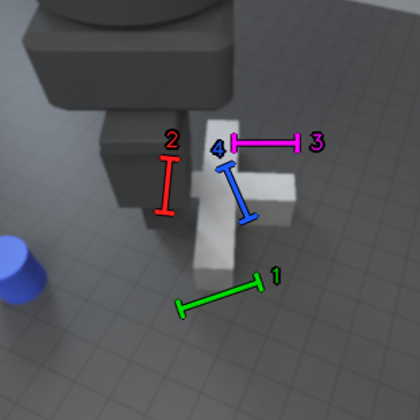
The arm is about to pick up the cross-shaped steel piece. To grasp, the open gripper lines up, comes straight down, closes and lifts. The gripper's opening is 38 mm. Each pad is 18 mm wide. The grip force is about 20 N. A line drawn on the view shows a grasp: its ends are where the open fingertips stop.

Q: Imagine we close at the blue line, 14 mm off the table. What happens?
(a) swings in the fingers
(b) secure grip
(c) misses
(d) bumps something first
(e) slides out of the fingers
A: d
